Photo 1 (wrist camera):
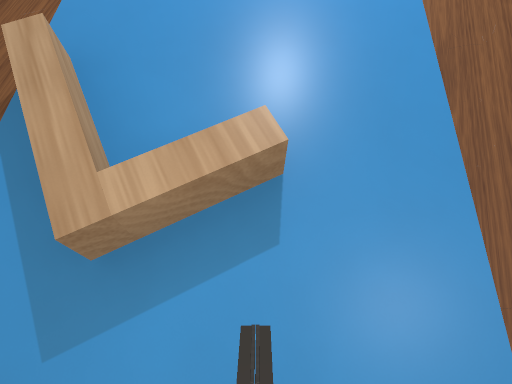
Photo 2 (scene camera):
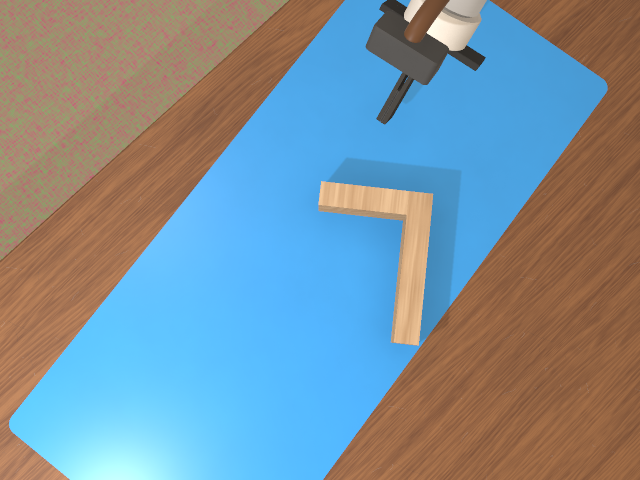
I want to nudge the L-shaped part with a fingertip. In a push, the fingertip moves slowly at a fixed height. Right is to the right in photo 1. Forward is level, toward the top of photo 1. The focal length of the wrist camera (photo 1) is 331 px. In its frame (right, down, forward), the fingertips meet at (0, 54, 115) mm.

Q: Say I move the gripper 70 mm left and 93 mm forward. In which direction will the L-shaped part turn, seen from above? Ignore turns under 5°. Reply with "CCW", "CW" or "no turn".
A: no turn
